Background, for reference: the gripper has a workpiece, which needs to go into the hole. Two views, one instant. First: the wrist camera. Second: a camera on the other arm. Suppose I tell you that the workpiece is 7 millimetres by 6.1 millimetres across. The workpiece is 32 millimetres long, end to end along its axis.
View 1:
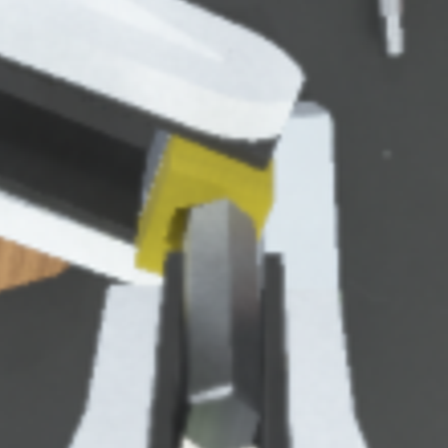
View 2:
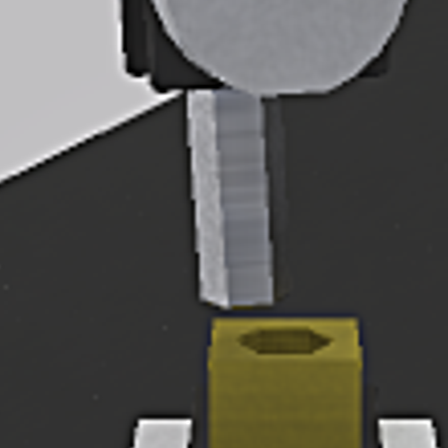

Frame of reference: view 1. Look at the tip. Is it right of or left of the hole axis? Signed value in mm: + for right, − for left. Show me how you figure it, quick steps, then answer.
Tip at (219, 228), hole at (202, 235)
Gap along the axis ≈ 3.0 mm
Pushed straight in, it lands at (220, 212)
Its miss has a component of 16.0 px right
Scale that way ≈ 10.4 px/mm
Offset = 16.0 / 10.4 = 1.5 mm
=> 1.5

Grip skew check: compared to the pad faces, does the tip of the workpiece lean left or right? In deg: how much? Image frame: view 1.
1° left

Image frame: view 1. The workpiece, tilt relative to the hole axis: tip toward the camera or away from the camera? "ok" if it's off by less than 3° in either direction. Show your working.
If it were straight, the workpiece would be seen about 30° from end-on
It's seen about 28° from end-on
Its rear end leans 30 - 28 = 2° toward the camera, so its tip points away from the camera
=> ok

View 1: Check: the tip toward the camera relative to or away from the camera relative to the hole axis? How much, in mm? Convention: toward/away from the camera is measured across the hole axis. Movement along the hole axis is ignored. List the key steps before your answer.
View 1: tip at (219, 228), hole at (202, 235)
View 2: tip at (247, 299), hole at (285, 339)
Let g be the gap along the axis, d the offset away from view 1's camera, and s the offset to the right in view 1
s ≈ 1.5 mm
In view 1 it looks -0.8 mm out along the axis: 0.51 g + 0.86 d - 0.01 s = -0.8
In view 2 it looks 3.1 mm out along the axis: 0.95 g + 0.09 d + 0.3 s = 3.1
Solving: g = 3.0 mm, d = -2.7 mm
=> 2.7 mm toward

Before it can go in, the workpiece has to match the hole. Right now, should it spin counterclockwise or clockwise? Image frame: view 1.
clockwise

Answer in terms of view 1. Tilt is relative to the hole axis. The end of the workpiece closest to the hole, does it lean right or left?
It leans left.

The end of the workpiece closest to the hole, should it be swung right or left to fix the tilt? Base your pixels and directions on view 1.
It should be swung right.
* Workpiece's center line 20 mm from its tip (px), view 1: (221, 340)
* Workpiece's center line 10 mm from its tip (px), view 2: (238, 172)
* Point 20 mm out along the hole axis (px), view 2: (285, 80)
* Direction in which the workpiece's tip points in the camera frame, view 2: [0.05, 0.92, 0.38]
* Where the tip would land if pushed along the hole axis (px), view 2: (247, 336)

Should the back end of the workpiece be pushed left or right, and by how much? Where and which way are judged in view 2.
Right, 3°

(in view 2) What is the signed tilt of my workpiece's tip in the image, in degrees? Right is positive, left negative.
3°
